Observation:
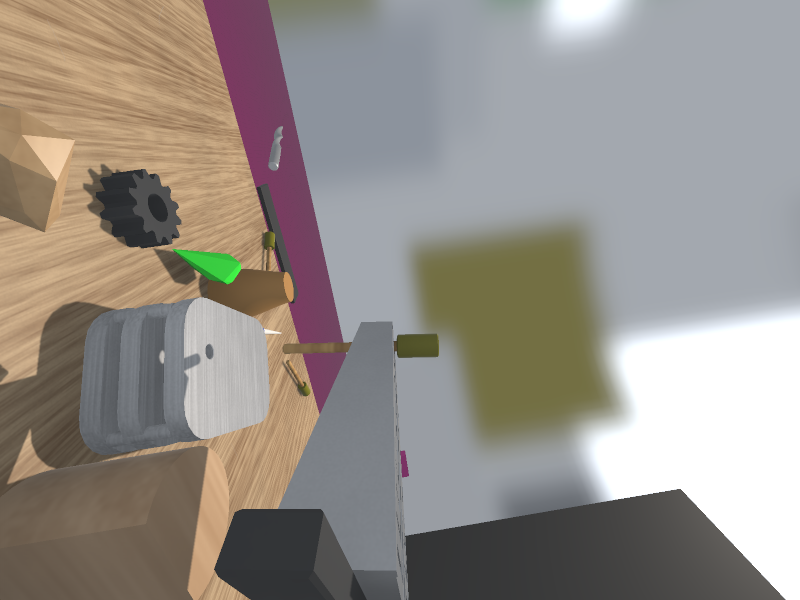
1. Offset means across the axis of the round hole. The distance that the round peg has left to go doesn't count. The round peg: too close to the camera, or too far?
Too far
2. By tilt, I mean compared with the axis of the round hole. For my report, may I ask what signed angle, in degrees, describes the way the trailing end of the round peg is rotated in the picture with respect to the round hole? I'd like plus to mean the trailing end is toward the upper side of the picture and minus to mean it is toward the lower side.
-7°
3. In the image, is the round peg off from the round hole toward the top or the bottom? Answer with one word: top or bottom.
bottom
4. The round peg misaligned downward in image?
Yes
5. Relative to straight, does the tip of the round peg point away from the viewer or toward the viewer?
away
